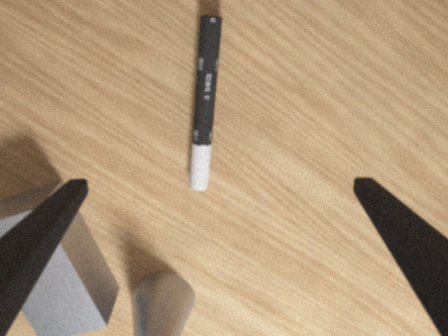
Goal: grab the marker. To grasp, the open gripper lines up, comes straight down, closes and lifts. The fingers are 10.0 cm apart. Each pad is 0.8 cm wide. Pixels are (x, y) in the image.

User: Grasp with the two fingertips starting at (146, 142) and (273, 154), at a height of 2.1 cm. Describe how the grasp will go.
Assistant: The fingers miss it, and close on air.
